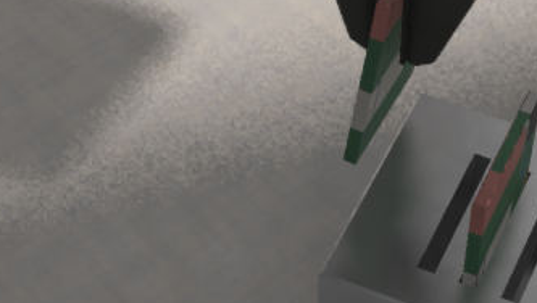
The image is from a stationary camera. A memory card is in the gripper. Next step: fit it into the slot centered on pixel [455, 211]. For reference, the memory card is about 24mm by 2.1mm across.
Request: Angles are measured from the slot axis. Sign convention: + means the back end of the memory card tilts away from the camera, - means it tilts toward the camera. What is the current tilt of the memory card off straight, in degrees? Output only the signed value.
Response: +4.9
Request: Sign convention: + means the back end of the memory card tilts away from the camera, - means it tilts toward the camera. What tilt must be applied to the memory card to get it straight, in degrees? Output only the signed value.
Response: -4.9
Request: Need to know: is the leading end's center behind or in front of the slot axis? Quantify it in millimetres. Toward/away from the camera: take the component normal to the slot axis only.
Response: Behind, 12 mm
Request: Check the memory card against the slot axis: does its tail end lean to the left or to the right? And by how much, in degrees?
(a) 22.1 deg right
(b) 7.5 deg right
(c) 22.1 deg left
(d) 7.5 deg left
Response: b
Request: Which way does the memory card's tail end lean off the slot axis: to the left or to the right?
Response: Right
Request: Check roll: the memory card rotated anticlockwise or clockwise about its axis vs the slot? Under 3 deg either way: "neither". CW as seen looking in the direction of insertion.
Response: neither
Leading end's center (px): (378, 115)
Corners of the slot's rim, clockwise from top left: (474, 153), (491, 159), (434, 273), (416, 267)
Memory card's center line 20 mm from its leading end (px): (401, 20)
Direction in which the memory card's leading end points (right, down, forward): [-0.15, 0.64, 0.75]
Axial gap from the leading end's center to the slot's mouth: 8 mm
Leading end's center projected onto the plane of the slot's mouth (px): (377, 146)
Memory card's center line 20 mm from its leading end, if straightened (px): (382, 26)
